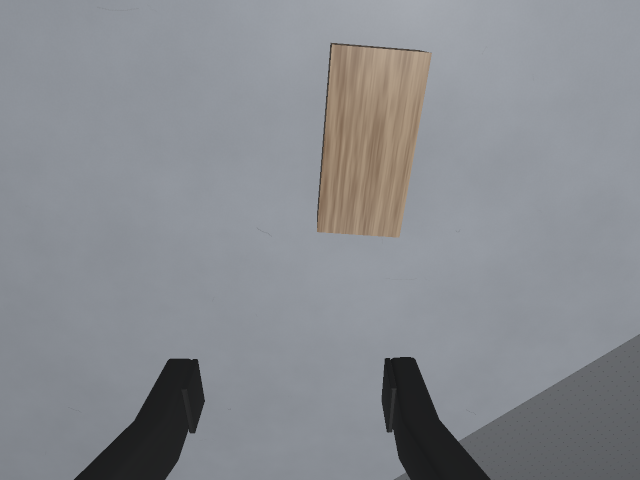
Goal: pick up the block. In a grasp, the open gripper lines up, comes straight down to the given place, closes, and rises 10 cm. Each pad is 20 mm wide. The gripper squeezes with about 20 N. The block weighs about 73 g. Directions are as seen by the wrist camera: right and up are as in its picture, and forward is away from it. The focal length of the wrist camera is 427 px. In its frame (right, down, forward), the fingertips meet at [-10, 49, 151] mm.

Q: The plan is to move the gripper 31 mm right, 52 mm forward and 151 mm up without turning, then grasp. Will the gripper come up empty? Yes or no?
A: Yes

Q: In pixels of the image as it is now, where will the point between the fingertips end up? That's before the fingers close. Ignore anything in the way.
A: [364, 26]

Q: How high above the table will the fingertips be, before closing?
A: 13 mm

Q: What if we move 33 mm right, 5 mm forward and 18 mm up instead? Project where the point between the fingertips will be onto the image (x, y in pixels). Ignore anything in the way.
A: [383, 326]

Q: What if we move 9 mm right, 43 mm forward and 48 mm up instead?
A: [319, 242]

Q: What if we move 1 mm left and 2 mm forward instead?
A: [290, 378]

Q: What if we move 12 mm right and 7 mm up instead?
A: [326, 360]

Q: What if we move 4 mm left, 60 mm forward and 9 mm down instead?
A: [292, 357]

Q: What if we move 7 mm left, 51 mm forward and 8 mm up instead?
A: [284, 326]

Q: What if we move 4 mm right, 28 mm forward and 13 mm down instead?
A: [306, 388]
